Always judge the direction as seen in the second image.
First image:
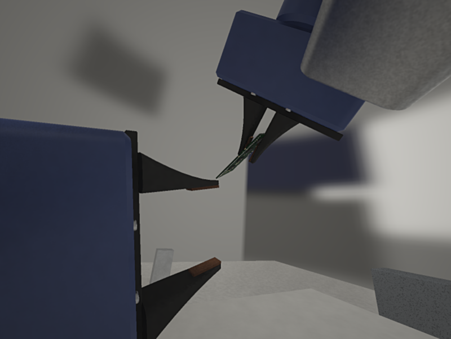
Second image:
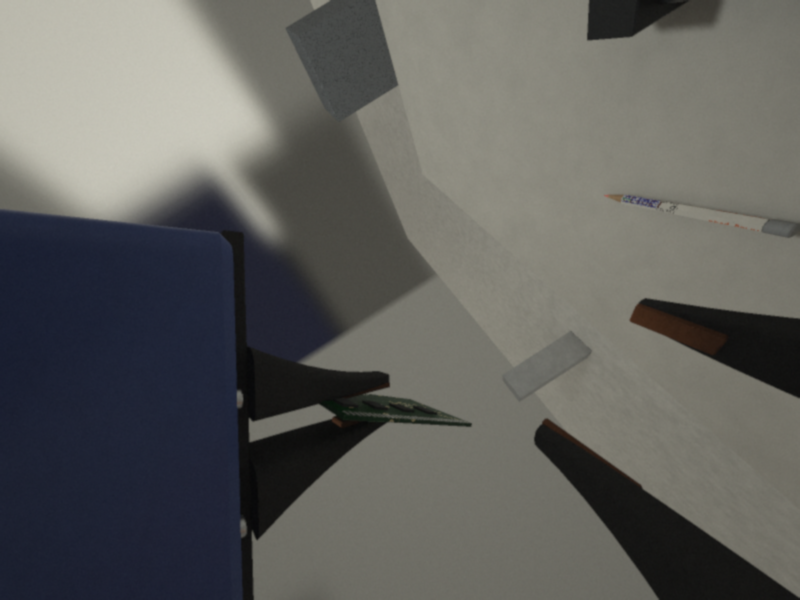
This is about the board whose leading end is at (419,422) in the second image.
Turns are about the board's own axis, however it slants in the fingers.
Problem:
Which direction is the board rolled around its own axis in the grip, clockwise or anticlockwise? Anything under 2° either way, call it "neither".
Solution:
Clockwise
